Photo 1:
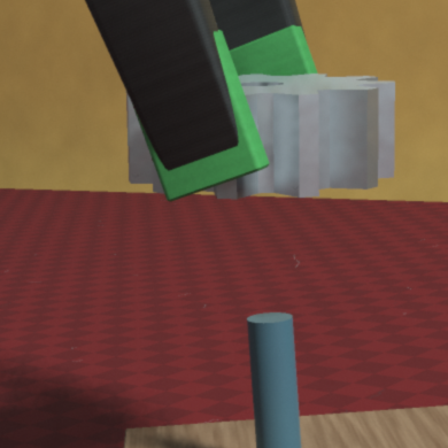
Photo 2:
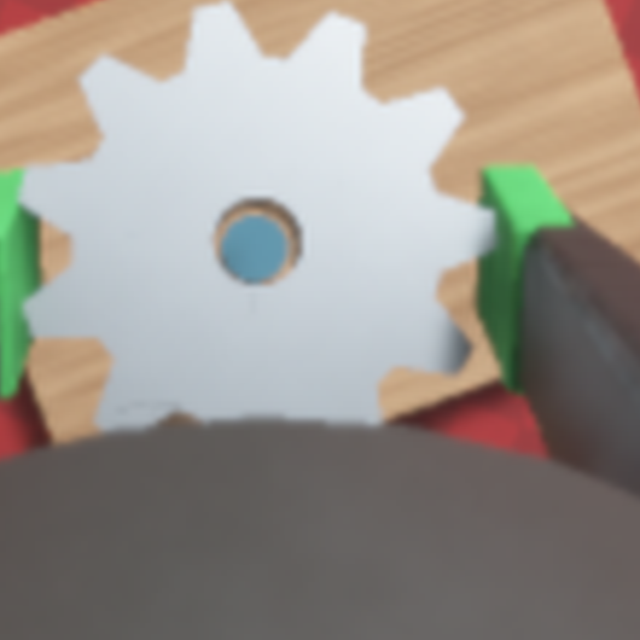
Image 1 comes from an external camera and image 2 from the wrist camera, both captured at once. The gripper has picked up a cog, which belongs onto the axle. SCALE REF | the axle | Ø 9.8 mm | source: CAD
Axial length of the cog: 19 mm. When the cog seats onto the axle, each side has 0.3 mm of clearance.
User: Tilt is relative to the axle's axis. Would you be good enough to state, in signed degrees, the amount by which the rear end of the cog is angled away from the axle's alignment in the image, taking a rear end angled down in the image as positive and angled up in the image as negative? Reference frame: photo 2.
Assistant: -4°
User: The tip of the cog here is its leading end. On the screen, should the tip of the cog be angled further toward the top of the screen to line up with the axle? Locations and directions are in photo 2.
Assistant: Yes
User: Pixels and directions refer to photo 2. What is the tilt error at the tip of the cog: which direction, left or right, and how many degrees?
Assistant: Left, 2°
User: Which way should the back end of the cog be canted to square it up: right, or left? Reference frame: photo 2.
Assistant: It should be canted left.
